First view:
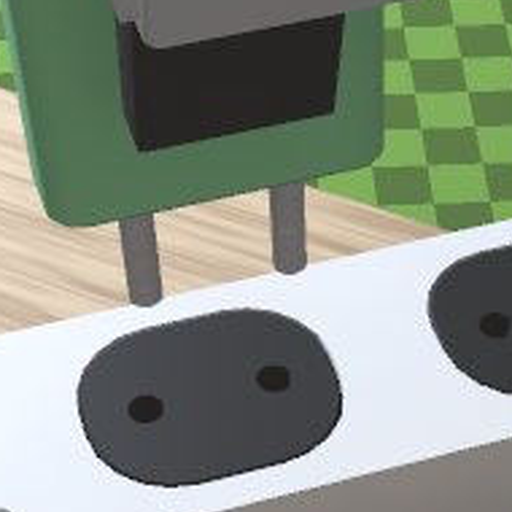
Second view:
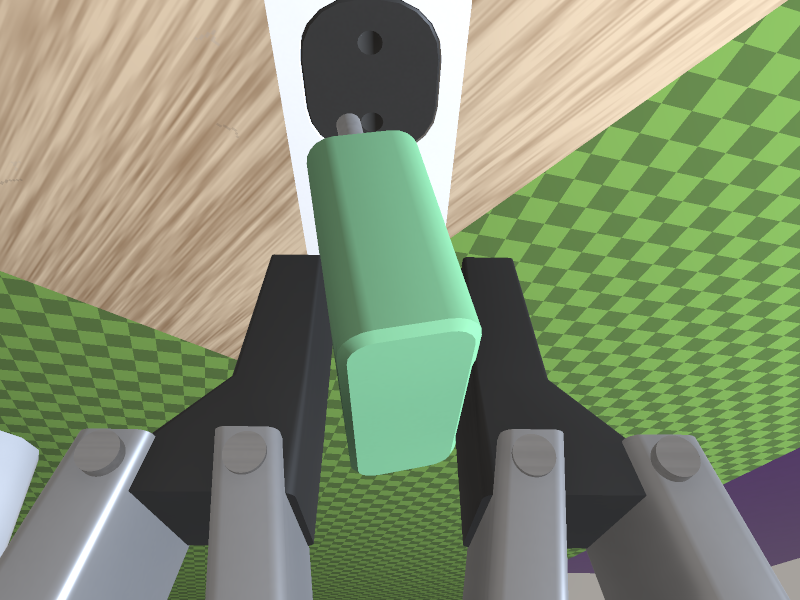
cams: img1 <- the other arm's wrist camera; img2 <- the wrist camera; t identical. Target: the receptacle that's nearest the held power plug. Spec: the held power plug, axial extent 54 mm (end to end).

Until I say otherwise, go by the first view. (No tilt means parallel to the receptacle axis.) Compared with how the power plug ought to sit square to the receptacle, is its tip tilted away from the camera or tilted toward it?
Toward it

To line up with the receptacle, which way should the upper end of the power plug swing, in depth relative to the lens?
Toward the lens

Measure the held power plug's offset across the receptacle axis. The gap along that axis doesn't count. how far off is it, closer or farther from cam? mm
closer, 3.8 mm

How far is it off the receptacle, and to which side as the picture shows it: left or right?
1.7 mm to the right

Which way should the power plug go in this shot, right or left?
It should go left.

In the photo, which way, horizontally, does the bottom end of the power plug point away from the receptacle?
Right
